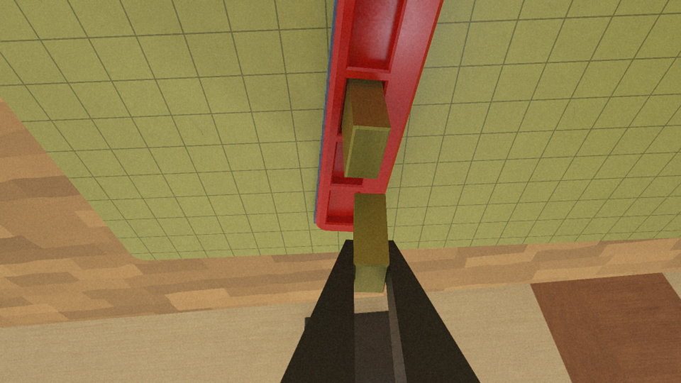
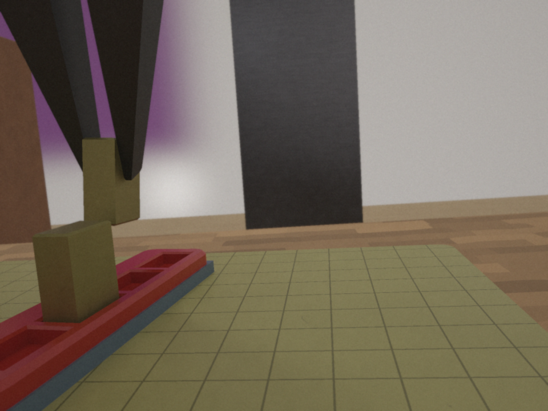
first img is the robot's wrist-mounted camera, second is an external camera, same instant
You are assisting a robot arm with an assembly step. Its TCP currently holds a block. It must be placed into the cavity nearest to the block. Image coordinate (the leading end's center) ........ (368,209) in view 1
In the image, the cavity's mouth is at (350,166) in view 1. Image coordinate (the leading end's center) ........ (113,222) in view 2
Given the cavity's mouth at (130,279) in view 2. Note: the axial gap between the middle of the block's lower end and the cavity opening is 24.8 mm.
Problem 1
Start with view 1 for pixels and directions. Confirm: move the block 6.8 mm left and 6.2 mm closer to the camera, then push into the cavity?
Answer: Not yet. Swing the block's tail end 4° right and 4° closer to the camera, pivoting on its leading end. Twist it 7° clockwise, as seen from its tail end. Then make that move, and push it straight in.
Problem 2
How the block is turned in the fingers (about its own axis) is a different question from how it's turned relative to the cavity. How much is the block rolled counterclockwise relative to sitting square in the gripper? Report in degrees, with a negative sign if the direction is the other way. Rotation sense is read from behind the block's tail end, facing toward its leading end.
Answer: 0
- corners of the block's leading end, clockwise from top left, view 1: (356,193), (383,193), (379,223), (355,223)
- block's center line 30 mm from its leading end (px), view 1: (369,265)
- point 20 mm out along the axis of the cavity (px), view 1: (352,194)
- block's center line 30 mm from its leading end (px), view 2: (112,154)
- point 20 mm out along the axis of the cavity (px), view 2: (125,234)
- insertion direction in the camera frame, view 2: [0.06, 0.99, 0.14]
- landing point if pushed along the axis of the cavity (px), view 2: (119,276)
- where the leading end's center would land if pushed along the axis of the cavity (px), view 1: (364,173)
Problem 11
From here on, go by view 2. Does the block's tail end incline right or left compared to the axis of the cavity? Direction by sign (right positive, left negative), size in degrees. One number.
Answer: 5
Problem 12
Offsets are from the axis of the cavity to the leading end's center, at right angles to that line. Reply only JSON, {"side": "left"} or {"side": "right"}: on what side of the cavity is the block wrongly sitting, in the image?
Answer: {"side": "left"}
